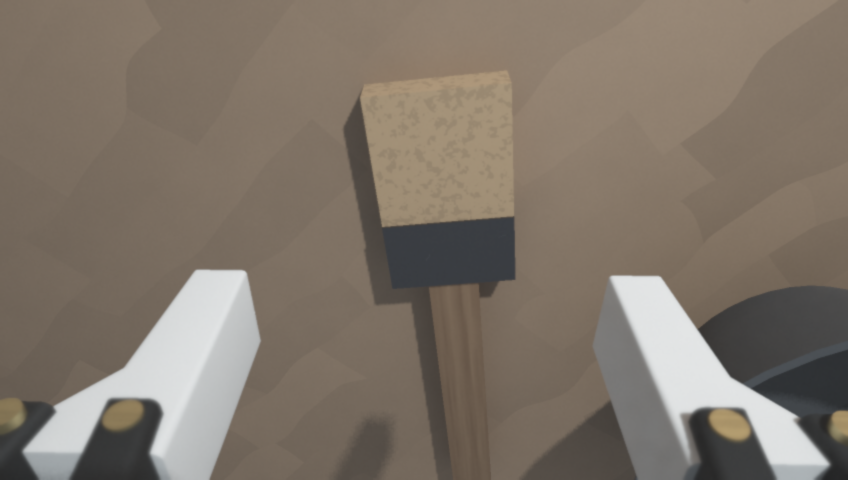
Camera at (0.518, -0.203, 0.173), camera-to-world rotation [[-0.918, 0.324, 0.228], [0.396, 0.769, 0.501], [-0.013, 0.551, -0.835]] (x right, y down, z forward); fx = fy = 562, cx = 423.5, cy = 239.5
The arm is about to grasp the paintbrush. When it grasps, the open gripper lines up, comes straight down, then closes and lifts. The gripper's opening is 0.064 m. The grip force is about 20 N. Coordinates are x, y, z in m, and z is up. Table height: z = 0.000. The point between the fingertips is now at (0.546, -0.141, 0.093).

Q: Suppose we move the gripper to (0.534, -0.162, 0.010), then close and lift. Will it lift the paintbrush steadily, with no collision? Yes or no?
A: No

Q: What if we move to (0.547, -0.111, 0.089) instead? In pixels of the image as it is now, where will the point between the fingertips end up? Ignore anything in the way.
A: (474, 395)

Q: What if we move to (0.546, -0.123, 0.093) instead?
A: (460, 371)

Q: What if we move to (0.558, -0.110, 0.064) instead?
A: (430, 334)
